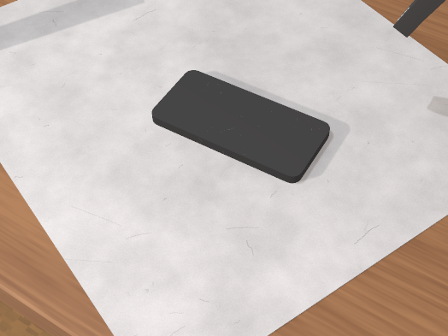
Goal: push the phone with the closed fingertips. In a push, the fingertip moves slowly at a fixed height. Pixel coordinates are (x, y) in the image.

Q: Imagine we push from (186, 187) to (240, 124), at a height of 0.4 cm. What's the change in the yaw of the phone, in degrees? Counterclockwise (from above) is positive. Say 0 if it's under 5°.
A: 0
